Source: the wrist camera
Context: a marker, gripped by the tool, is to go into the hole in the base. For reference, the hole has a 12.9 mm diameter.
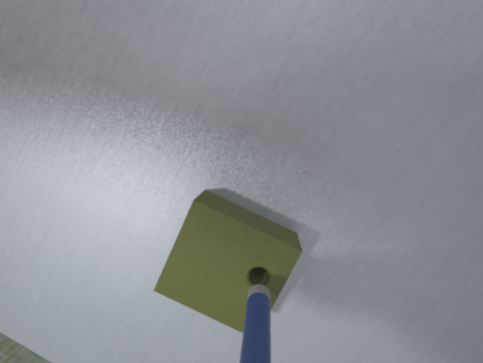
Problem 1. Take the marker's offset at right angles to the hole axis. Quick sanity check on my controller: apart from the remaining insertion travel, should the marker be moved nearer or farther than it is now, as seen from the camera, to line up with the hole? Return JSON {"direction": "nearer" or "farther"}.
{"direction": "nearer"}
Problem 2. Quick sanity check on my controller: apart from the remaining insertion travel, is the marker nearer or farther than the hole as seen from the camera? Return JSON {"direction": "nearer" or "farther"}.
{"direction": "farther"}
